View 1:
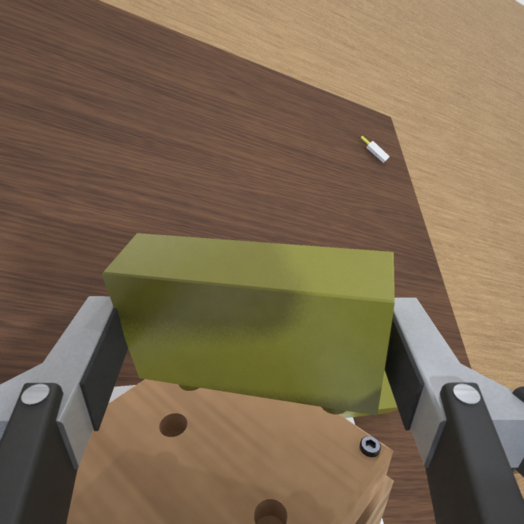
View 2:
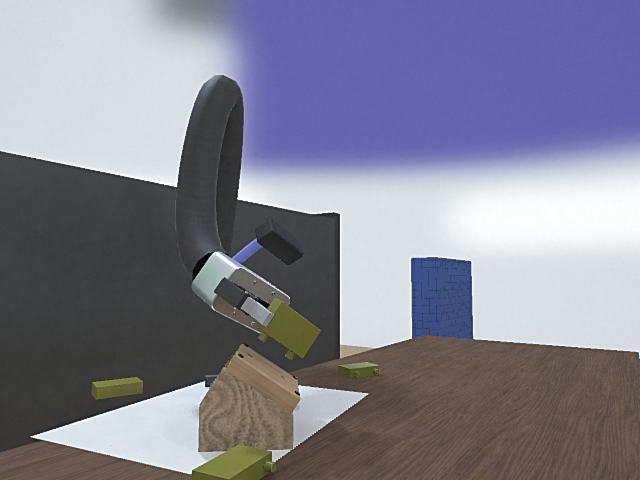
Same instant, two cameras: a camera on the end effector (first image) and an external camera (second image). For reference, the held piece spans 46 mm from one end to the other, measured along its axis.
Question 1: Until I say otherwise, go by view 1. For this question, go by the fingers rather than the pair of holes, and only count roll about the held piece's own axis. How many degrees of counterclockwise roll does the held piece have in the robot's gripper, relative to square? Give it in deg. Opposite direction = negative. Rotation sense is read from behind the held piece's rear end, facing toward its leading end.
-14
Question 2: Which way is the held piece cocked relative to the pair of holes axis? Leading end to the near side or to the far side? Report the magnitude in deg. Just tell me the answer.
far side, 3°
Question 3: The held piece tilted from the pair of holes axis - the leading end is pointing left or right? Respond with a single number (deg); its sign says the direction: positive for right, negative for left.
5
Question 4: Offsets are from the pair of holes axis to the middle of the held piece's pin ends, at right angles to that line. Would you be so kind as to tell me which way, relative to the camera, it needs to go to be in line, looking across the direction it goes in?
Toward the camera
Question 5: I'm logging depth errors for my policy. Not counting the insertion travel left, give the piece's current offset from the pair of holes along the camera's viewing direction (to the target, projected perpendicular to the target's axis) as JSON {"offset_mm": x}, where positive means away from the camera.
{"offset_mm": 8}
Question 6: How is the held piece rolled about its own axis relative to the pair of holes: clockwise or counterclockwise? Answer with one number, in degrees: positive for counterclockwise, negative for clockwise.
29
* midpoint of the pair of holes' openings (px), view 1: [217, 466]
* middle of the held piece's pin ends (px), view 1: [260, 390]
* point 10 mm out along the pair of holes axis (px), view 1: [215, 445]
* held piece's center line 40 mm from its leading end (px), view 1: [249, 281]
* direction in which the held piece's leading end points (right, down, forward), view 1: [0.07, 0.81, 0.58]
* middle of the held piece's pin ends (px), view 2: [274, 349]
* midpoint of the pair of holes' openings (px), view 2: [265, 365]
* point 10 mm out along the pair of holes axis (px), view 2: [271, 358]
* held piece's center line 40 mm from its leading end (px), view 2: [295, 318]
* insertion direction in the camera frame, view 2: [-0.55, 0.83, -0.12]
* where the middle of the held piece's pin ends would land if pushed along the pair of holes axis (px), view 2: [263, 367]
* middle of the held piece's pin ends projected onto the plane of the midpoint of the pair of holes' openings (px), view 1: [259, 438]
